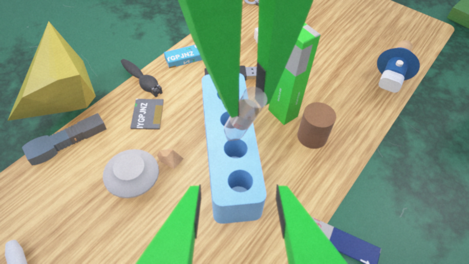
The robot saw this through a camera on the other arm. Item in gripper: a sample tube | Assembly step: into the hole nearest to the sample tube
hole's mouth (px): (235, 148)
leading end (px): (228, 138)
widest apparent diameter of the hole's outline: 24 px
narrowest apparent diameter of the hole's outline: 20 px
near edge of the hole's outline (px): (235, 158)
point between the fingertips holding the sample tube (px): (247, 107)
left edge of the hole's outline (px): (223, 147)
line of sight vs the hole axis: 34 degrees
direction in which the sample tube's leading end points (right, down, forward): [-0.28, 0.45, 0.85]
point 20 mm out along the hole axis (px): (236, 131)
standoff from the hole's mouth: 9.4 mm
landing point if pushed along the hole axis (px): (228, 146)
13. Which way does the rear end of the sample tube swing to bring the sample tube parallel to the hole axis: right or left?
left
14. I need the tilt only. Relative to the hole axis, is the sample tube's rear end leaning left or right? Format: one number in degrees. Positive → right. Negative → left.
15
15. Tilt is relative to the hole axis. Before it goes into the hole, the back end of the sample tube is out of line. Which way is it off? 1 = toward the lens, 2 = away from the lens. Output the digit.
1
